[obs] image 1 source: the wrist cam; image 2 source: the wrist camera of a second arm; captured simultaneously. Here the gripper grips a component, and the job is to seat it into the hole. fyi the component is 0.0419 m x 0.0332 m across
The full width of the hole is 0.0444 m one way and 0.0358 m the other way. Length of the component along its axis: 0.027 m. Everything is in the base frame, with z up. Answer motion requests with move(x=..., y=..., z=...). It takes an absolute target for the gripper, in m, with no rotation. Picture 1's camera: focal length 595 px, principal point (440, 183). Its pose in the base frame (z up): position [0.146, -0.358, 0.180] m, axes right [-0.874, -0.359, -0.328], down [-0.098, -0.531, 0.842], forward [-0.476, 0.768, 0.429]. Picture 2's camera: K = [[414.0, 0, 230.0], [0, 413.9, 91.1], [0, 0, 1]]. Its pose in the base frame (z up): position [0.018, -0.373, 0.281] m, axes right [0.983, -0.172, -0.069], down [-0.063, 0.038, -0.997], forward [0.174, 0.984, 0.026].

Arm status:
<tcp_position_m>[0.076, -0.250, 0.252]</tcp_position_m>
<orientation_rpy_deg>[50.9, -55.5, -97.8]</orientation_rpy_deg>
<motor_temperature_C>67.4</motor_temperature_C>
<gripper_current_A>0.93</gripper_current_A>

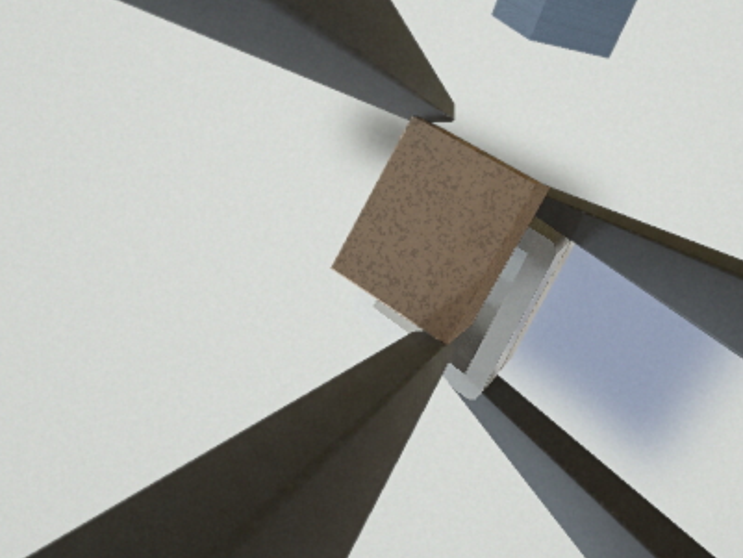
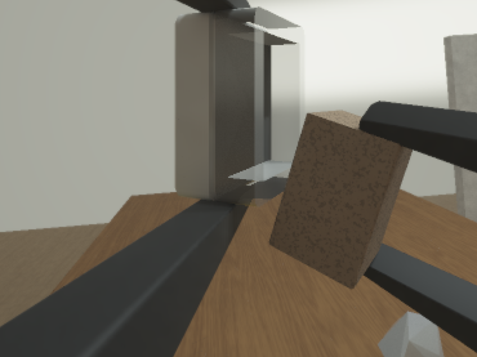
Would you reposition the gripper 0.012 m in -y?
move(x=0.076, y=-0.262, z=0.252)
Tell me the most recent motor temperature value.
67.4 C
